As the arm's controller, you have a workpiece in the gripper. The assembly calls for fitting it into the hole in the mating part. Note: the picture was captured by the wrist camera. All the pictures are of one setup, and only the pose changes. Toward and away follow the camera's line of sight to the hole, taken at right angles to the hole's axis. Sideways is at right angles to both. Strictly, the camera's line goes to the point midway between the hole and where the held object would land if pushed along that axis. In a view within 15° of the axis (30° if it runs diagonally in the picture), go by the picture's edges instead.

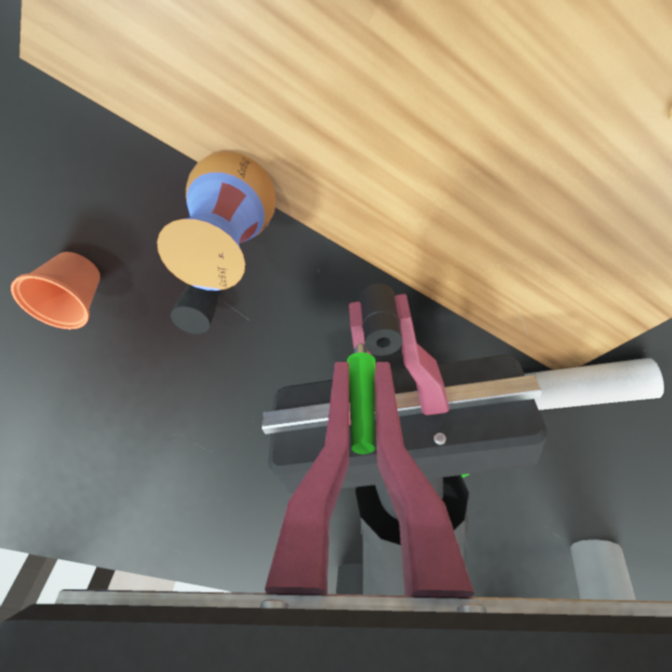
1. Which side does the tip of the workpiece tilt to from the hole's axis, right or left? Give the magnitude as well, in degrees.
3 degrees right
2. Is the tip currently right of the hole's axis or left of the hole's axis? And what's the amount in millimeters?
7.7 mm left
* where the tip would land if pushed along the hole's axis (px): (360, 344)
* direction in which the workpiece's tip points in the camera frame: [0.02, -0.73, 0.68]

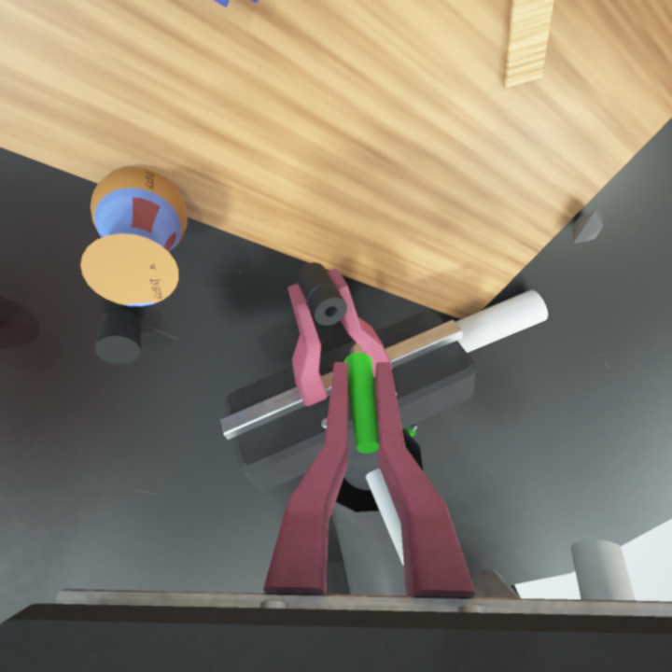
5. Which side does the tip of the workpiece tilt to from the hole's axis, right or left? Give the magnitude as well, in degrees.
17 degrees right
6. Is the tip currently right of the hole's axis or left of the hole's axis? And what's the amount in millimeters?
1.8 mm right
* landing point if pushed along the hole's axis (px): (335, 310)
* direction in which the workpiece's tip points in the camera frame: [-0.05, -0.71, 0.70]

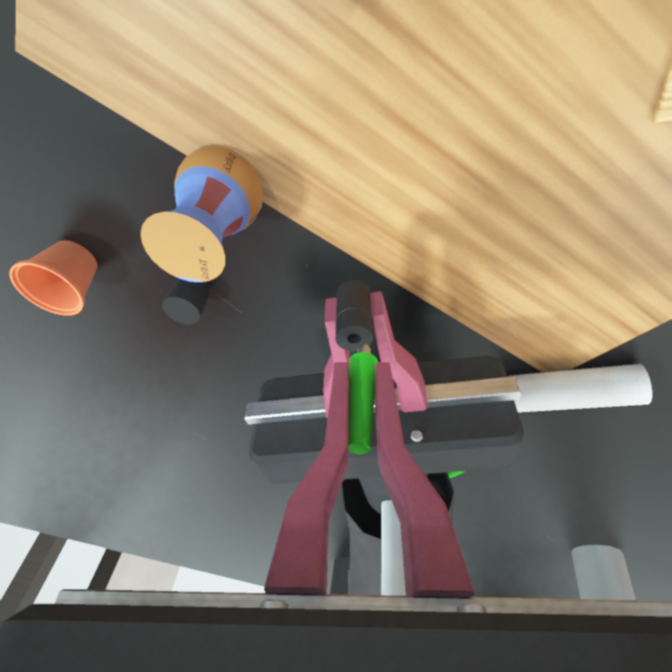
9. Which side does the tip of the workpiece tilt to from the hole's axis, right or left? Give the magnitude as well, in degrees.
4 degrees right
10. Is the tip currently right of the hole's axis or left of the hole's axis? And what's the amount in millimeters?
3.4 mm right
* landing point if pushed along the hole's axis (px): (364, 338)
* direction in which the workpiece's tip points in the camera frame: [0.08, -0.73, 0.68]

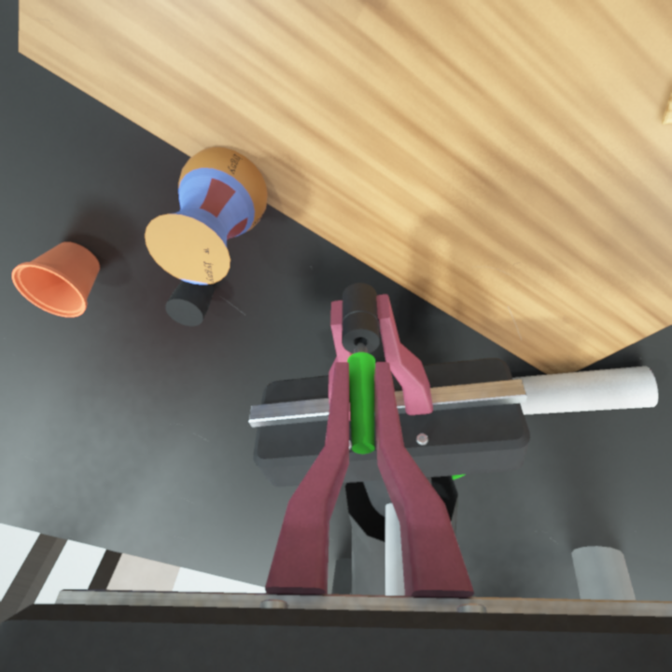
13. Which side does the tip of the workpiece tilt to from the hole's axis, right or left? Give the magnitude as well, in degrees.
0 degrees
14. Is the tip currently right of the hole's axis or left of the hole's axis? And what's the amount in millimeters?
0.0 mm
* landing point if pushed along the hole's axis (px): (360, 342)
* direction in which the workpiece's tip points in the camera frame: [0.02, -0.73, 0.68]

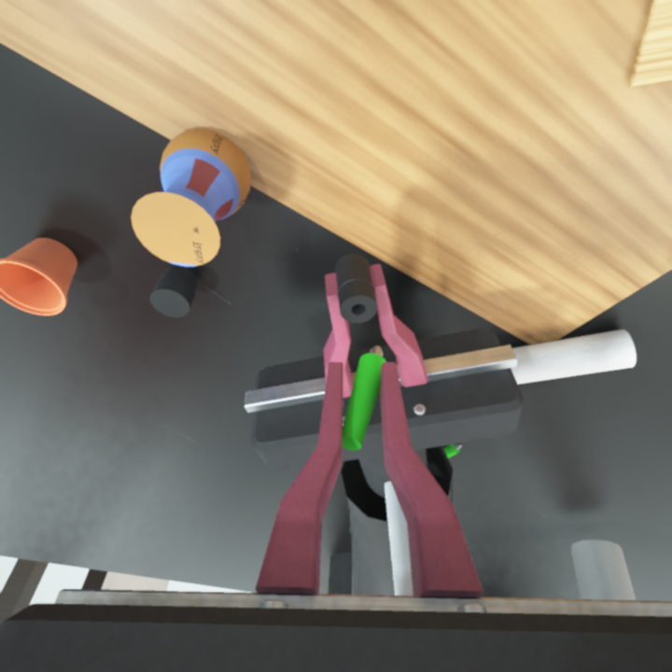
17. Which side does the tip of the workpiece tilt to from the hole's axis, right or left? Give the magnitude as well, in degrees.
18 degrees right
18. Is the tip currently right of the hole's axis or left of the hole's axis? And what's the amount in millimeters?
4.3 mm right
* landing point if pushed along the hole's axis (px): (373, 324)
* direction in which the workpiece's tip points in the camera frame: [0.27, -0.67, 0.70]

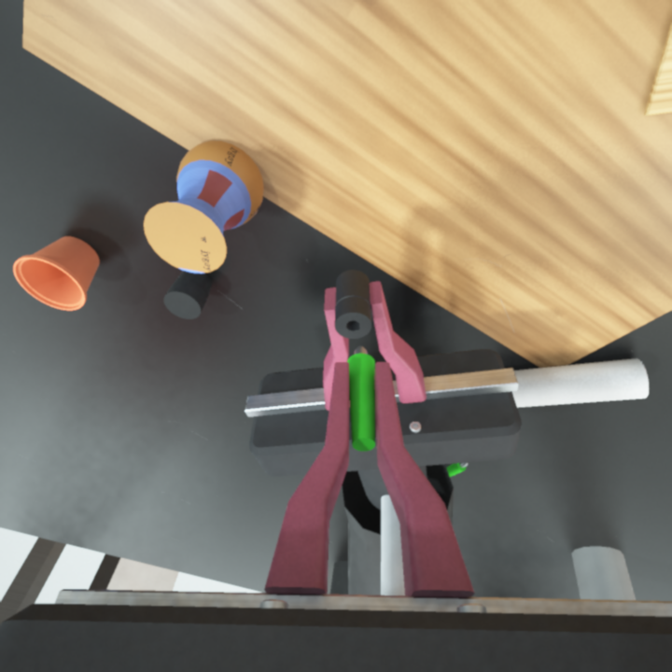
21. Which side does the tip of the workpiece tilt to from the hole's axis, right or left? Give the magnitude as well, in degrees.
0 degrees
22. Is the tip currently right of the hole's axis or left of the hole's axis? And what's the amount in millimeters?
2.3 mm right
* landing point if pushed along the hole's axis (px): (359, 331)
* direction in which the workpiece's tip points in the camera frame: [0.02, -0.66, 0.75]

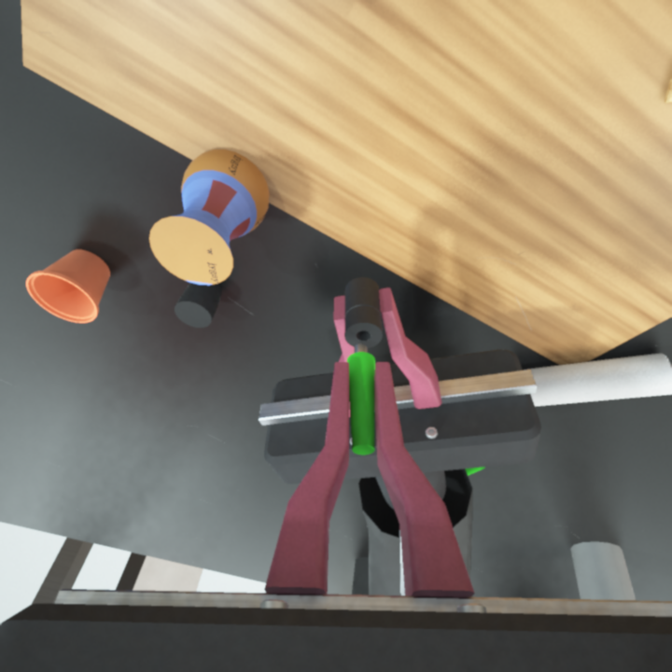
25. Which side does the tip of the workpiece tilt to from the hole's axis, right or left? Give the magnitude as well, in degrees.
0 degrees
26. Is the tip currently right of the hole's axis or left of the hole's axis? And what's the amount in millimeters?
1.1 mm left
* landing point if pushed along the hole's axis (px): (360, 337)
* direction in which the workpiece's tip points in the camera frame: [0.02, -0.76, 0.65]

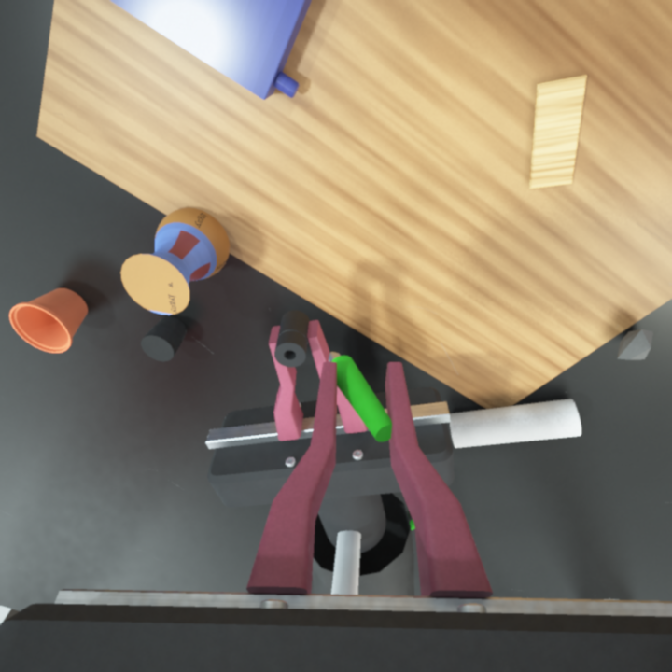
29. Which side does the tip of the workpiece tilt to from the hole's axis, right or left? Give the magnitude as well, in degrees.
24 degrees left
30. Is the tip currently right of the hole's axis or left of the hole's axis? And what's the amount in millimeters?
15.3 mm right
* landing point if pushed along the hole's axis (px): (333, 317)
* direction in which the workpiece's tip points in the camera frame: [-0.39, -0.53, 0.76]
